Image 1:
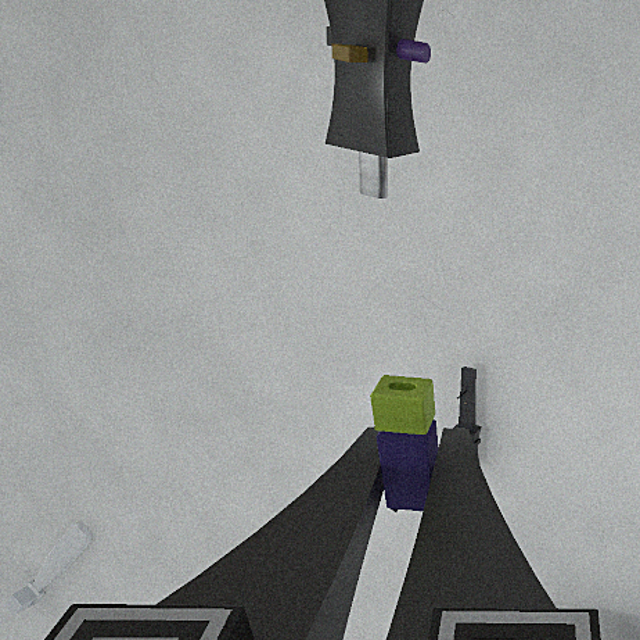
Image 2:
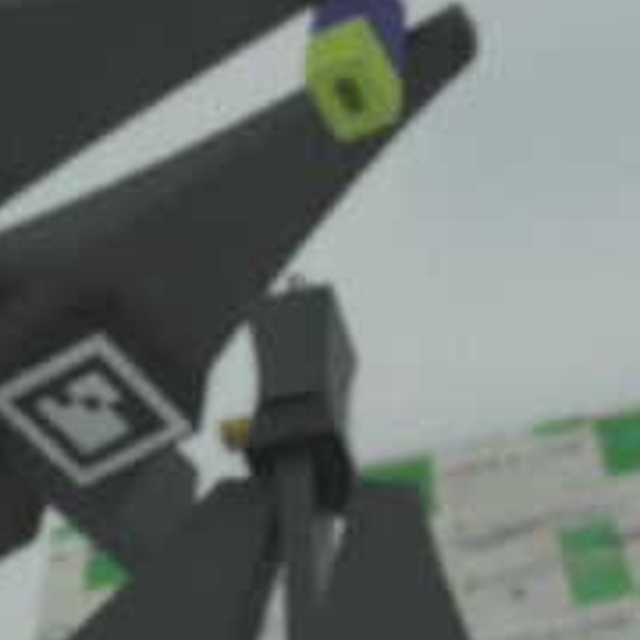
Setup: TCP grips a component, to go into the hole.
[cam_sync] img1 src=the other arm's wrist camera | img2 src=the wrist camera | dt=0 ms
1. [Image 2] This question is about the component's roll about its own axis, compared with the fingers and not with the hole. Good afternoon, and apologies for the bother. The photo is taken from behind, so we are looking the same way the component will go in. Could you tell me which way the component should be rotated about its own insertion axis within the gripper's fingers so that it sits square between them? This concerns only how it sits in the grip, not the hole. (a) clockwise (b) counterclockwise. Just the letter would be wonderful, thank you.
a
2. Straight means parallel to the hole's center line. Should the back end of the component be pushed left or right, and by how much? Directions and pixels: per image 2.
Left, 7°
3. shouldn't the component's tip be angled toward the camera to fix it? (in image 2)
no
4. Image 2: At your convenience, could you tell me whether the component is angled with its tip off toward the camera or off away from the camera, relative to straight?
Toward
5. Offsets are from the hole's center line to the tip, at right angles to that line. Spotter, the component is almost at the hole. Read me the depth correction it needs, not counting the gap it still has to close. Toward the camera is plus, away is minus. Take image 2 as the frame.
+1.2 mm
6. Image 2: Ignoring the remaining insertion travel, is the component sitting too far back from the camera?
Yes.
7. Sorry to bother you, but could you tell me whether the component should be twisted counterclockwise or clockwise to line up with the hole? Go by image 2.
Counterclockwise
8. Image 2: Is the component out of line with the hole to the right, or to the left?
left
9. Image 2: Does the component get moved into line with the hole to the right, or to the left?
right
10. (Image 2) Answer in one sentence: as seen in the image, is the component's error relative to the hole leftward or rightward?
Its error is leftward.
